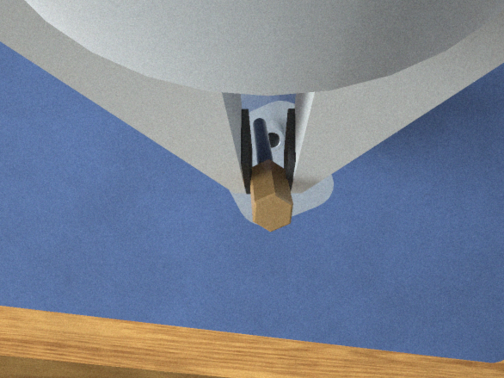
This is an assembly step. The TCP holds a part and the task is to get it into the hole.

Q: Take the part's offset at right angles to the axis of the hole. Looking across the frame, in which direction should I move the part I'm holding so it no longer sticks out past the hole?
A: To the right.
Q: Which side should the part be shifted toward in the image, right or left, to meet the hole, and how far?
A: Right, 5 mm
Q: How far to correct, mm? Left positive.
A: -5 mm
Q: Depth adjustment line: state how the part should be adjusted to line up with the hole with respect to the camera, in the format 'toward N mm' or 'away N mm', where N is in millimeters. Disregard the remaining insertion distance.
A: away 9 mm
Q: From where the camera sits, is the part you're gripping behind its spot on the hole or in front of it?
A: In front
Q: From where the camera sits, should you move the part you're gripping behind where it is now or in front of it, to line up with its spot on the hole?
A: Behind
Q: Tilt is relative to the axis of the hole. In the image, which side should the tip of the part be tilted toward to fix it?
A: Right
